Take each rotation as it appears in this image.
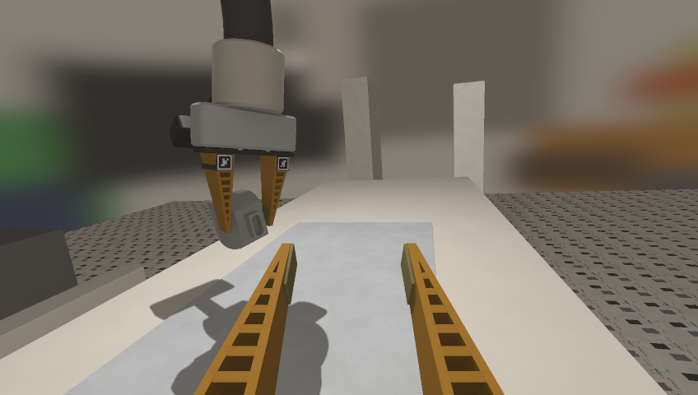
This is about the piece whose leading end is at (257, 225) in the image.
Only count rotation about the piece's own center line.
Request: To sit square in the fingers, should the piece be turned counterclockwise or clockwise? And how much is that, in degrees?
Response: 18 degrees clockwise
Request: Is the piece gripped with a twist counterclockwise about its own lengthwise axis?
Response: yes
